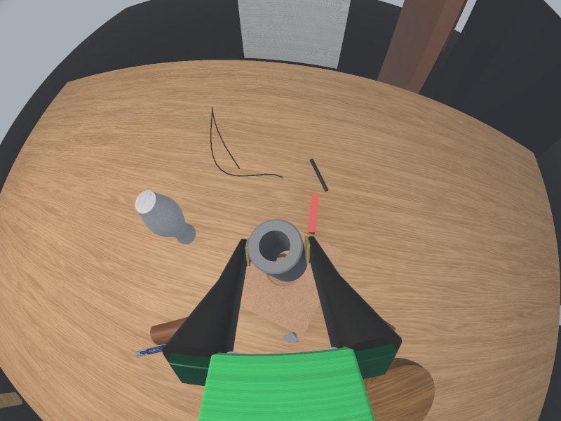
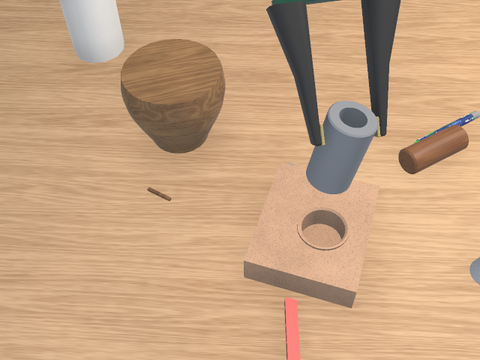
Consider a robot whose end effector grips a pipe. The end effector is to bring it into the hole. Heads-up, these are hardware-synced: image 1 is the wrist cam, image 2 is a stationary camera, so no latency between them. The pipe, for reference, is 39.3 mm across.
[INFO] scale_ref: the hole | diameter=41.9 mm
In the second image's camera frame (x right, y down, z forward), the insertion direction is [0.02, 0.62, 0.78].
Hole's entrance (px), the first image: [283, 269]
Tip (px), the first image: [287, 261]
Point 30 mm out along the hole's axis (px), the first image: [283, 266]
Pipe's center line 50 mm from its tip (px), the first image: [278, 251]
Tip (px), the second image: [328, 176]
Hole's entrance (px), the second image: [323, 226]
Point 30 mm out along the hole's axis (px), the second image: [326, 208]
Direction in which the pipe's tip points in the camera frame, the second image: [-0.14, 0.63, 0.76]
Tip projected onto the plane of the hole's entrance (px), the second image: [319, 225]
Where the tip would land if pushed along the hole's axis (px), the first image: [285, 270]
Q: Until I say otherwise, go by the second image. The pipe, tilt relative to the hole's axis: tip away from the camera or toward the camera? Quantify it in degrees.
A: Toward, 3°
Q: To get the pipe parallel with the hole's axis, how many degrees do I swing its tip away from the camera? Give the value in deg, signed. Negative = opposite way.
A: 3
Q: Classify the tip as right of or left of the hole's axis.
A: Left
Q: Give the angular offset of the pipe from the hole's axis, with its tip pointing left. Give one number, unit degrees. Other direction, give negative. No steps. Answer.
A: 9
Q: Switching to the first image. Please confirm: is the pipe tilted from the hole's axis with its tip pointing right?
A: Yes
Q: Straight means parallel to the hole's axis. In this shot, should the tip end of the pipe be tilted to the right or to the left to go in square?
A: It should be tilted to the left.
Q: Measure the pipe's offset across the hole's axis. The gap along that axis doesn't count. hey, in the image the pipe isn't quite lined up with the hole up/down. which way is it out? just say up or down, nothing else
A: down
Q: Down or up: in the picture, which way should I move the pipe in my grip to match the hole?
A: up
